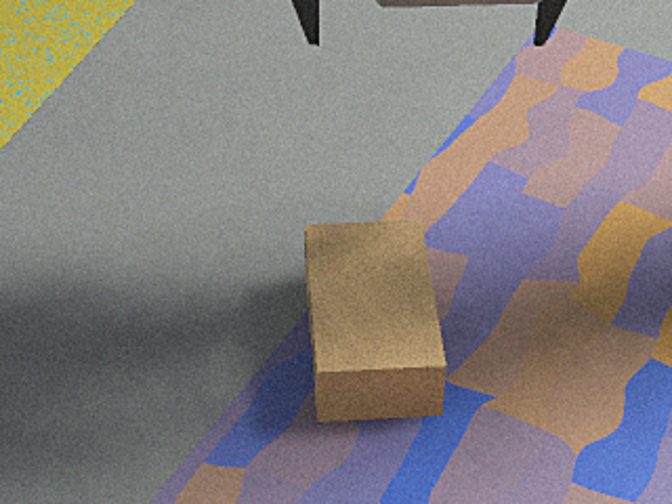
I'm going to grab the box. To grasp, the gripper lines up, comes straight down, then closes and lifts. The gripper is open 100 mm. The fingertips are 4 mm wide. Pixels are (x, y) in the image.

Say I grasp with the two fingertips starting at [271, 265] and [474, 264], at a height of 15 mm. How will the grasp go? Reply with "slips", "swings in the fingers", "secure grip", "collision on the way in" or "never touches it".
secure grip
